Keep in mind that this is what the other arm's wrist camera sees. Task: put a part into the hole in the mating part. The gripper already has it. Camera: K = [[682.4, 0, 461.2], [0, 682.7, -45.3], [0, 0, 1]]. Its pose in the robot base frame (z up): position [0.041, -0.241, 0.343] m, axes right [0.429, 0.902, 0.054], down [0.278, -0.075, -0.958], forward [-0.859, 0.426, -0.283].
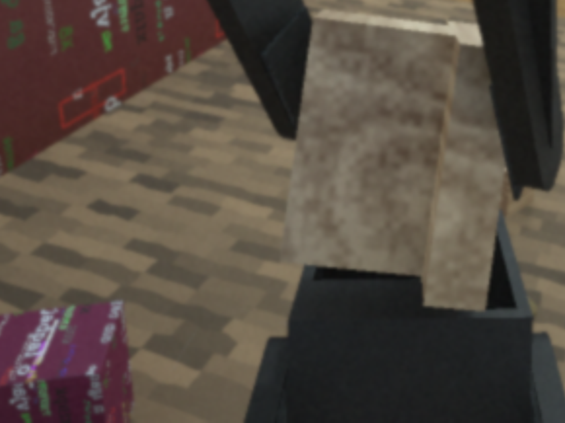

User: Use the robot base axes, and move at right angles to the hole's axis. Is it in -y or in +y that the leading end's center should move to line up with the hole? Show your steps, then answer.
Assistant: Move right ≈ 5.4 mm, along [0.36, 0.93, 0.01]
Move away from the camera ≈ 9.1 mm, along [-0.91, 0.36, -0.21]
y: 5.4 × 0.93 + 9.1 × 0.36 = 8.3 mm
=> +y
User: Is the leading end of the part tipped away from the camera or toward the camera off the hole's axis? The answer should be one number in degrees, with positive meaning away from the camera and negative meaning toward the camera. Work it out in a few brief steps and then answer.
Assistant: If it were straight, the part would be seen about 62° from end-on
It's seen about 66° from end-on
Its rear end leans 66 - 62 = 4° away from the camera, so its leading end points toward the camera
=> -4
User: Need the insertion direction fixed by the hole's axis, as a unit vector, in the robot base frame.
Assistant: [0.20, -0.07, -0.98]
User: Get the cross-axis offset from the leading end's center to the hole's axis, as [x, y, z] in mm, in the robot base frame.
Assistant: [-6.4, 8.3, -1.9]
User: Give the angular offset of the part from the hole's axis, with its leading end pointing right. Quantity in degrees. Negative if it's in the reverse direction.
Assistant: -7
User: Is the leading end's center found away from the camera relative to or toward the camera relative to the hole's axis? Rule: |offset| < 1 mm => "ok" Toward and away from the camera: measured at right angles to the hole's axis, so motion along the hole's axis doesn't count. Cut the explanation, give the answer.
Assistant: Toward
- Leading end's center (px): (381, 252)
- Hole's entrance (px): (411, 255)
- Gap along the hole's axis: 5.5 mm
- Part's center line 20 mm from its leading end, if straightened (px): (383, 136)
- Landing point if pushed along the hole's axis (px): (380, 284)
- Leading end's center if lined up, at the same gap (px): (412, 226)
